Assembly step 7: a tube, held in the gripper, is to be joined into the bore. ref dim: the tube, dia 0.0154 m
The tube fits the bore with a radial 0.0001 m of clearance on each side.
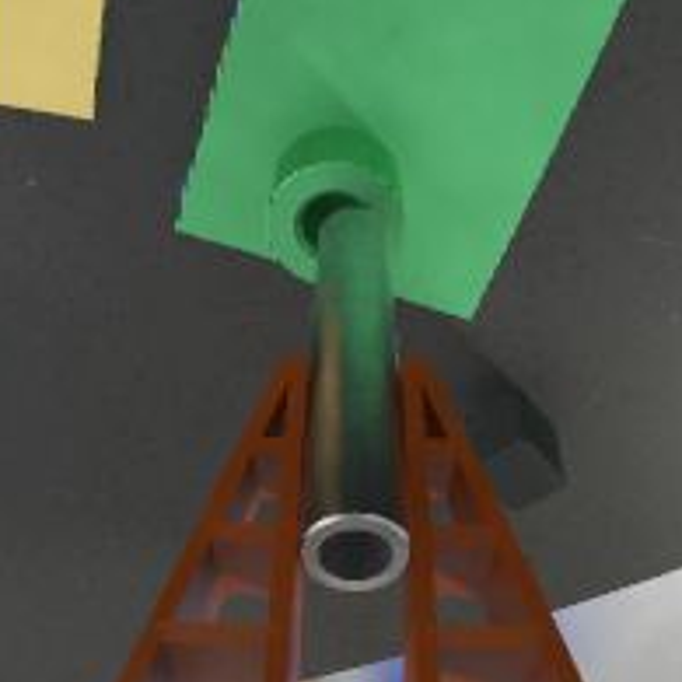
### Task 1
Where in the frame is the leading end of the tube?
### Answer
(353, 238)
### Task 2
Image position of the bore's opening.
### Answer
(335, 227)
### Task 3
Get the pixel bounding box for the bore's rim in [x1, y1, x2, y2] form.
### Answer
[301, 196, 369, 257]
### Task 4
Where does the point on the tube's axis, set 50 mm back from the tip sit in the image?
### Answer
(354, 370)
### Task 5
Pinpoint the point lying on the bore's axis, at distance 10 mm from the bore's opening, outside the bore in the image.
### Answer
(334, 248)
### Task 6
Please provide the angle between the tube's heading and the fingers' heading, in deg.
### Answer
15.0°
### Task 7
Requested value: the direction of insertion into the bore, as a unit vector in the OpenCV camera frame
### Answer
[0.03, -0.58, 0.82]
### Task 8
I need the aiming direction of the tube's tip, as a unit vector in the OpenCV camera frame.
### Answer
[0.02, -0.56, 0.83]
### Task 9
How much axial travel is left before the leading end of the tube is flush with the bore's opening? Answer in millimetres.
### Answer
5.7 mm
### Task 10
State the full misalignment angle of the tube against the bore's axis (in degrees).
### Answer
1.2°
